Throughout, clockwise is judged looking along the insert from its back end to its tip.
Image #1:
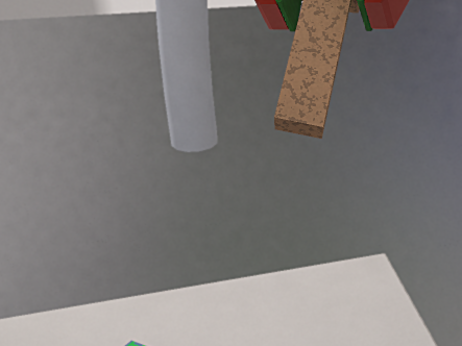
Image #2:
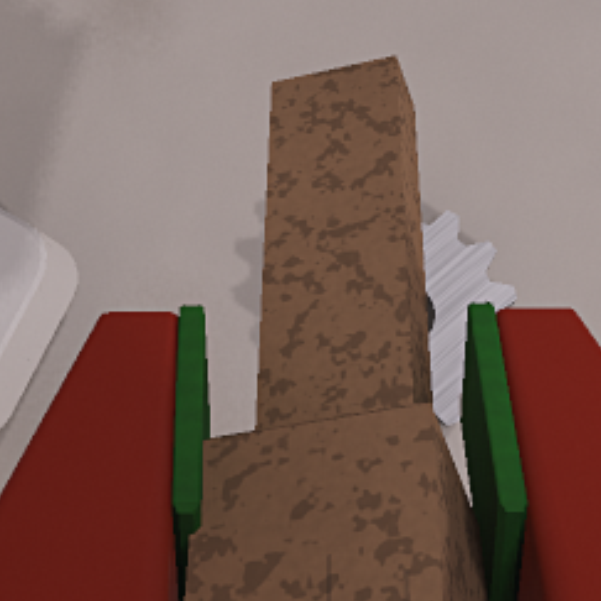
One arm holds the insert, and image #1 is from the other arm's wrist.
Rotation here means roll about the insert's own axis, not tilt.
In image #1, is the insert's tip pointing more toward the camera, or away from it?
Toward

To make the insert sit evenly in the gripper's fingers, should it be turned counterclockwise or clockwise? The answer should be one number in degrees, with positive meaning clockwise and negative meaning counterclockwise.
+17

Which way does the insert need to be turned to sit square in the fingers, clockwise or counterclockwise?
Clockwise
